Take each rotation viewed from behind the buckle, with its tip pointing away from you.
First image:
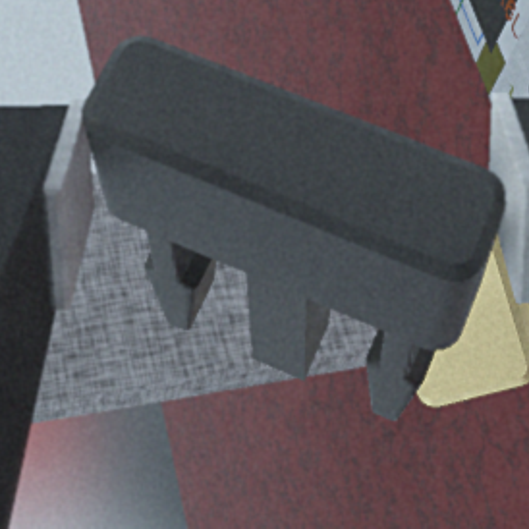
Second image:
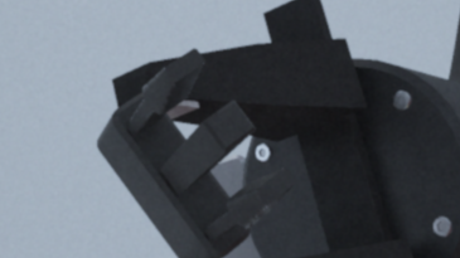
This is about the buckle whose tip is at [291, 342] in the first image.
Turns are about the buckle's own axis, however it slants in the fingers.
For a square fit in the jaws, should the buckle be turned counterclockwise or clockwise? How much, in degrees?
counterclockwise, 25 deg
